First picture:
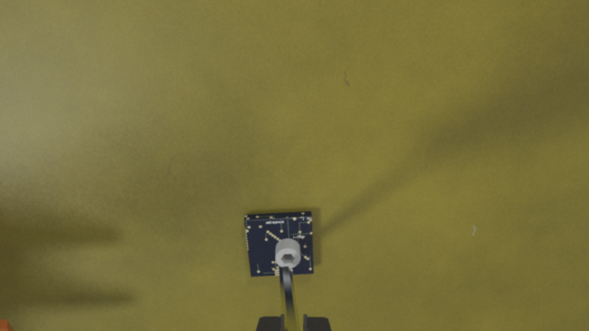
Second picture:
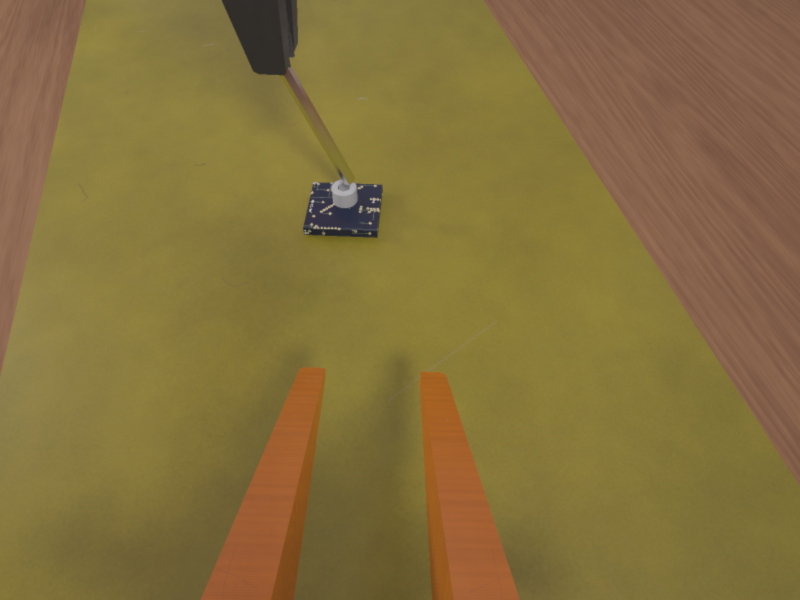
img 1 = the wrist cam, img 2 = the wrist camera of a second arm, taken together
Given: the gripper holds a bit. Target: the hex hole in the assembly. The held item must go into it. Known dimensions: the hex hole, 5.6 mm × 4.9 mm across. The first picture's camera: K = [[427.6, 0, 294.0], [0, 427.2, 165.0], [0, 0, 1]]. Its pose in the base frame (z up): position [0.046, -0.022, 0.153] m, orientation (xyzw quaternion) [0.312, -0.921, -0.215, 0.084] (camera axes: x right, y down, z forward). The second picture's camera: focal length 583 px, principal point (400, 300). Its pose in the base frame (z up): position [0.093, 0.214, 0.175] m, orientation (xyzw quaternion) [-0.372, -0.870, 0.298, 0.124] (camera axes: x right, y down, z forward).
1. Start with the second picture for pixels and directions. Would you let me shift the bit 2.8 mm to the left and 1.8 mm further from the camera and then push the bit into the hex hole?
Not yet. Tilt the bit's rear end 22° to the right and 8° nearer to the camera, pivoting on its tip. Turn it 3° anticlockwise, as seen from its rear end. Then make that move, and push it straight in.

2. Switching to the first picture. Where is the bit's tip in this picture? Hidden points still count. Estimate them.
(285, 271)

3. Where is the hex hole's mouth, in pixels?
(287, 259)

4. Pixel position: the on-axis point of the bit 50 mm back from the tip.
(291, 324)

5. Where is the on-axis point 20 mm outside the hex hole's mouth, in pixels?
(288, 293)

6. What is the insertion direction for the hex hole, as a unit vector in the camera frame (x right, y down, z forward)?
[-0.02, -0.45, 0.89]

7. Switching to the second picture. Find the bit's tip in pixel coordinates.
(350, 181)

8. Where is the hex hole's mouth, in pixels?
(343, 186)

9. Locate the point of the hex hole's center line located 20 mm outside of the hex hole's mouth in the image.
(339, 147)

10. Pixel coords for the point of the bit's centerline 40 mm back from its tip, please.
(301, 97)

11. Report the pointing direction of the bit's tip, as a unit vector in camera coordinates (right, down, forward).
[0.39, 0.62, 0.68]

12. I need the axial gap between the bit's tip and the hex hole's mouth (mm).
4.0 mm

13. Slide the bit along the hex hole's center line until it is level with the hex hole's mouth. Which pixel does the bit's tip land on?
(351, 189)

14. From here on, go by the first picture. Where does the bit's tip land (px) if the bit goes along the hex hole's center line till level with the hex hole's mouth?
(285, 265)
